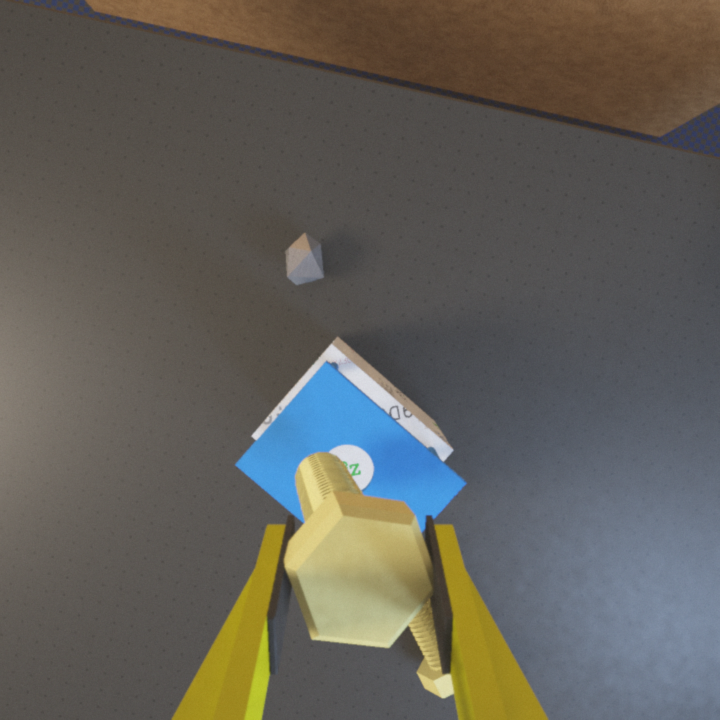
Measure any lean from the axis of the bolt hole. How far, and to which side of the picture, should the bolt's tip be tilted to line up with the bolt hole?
9° to the right
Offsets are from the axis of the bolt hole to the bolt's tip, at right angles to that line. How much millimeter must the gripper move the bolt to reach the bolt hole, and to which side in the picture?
9 mm to the right
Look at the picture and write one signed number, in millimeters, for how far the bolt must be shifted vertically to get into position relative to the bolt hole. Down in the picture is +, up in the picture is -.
+1 mm
